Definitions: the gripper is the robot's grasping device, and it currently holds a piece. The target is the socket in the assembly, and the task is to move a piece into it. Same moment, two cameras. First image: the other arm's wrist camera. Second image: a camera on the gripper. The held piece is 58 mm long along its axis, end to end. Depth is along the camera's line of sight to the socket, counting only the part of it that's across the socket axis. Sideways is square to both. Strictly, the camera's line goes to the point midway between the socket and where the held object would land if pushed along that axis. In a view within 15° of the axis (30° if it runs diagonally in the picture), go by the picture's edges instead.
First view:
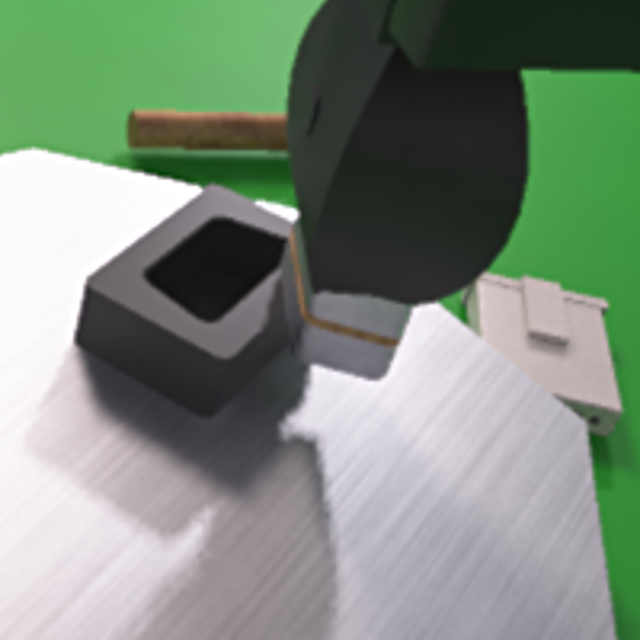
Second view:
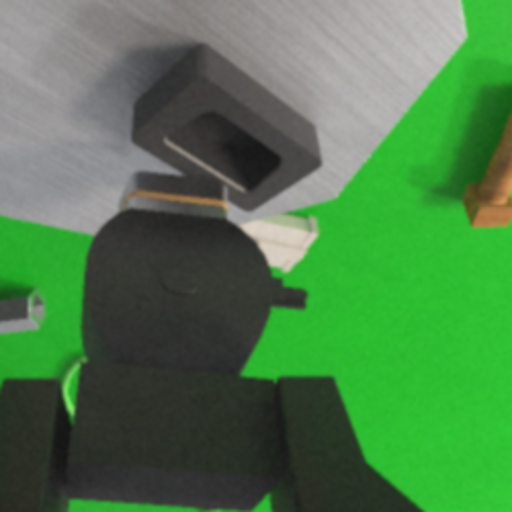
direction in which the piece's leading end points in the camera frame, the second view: [0.03, -0.76, 0.64]
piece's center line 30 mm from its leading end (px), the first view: x=404, y=104

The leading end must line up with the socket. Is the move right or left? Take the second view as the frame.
right
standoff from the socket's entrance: 0.2 mm
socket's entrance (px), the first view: x=218, y=263

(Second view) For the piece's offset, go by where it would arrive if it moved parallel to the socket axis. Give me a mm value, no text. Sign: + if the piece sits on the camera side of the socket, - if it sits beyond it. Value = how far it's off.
-11.0
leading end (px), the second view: x=175, y=191
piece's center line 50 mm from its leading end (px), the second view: x=168, y=435
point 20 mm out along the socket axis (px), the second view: x=232, y=235
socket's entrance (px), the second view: x=228, y=152
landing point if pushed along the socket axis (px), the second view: x=175, y=191

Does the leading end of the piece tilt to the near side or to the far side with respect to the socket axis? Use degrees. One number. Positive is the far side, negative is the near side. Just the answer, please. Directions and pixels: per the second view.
0.0
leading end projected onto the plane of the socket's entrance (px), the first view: x=327, y=318

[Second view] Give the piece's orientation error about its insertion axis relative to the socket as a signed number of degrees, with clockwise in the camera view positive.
-32.2°

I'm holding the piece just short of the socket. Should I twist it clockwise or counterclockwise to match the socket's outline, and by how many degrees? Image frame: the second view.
Clockwise, 32.2 degrees.
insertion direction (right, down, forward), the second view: [0.03, -0.76, 0.64]
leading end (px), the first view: x=328, y=318

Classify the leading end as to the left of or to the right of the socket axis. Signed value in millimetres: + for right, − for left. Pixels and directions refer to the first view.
14.4

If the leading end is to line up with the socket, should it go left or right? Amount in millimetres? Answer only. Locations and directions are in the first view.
left, 14.4 mm

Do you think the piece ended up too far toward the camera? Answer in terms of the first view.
Yes
